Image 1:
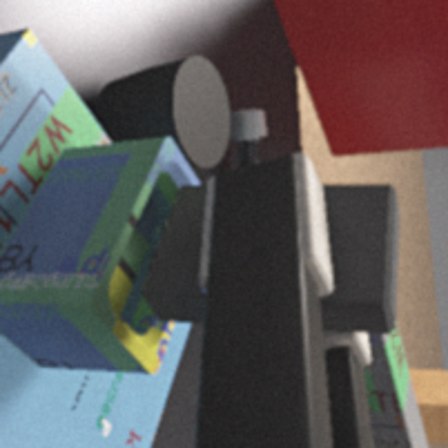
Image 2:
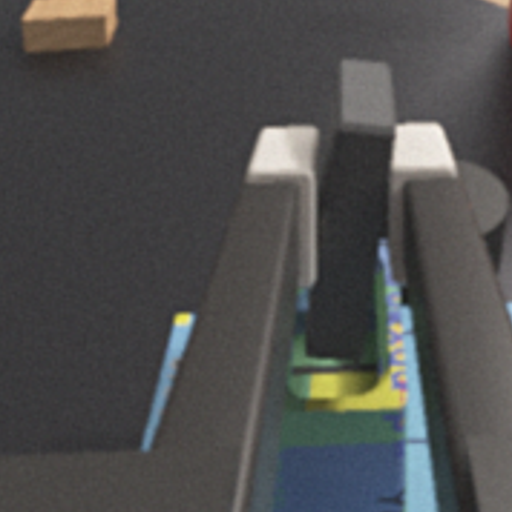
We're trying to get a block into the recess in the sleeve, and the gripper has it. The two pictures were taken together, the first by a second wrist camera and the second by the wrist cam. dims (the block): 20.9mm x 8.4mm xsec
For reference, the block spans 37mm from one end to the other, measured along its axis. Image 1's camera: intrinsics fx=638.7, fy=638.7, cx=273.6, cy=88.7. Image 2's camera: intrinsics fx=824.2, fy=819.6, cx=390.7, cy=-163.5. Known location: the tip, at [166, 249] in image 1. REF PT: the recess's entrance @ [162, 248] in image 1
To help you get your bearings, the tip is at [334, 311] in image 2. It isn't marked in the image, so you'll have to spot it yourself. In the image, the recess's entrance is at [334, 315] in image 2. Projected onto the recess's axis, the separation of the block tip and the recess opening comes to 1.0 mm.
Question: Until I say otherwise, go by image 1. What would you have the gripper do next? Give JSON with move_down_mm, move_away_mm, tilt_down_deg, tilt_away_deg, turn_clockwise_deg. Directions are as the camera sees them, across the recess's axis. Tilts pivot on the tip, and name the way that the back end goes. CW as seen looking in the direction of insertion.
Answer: {"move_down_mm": -0.2, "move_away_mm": 0.2, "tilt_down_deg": -3, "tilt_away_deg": -8, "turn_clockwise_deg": 0}
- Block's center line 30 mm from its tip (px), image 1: [351, 253]
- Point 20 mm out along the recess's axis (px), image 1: [274, 245]
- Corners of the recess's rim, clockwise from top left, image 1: [170, 162], [202, 210], [153, 344], [110, 297]
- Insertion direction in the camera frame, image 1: [-0.91, 0.12, 0.39]
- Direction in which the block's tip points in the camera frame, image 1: [-0.96, 0.05, 0.28]
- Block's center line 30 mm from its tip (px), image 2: [359, 131]
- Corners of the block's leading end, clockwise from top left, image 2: [314, 266], [355, 269], [357, 363], [309, 359]
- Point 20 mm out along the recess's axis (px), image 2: [333, 200]
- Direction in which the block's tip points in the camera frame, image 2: [-0.14, 0.98, 0.16]
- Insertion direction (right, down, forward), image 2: [0.00, 0.98, 0.21]
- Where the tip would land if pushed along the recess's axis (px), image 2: [334, 316]
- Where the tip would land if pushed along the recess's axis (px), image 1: [161, 250]

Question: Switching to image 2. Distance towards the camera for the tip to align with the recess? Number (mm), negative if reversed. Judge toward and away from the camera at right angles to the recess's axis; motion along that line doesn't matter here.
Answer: -0.3
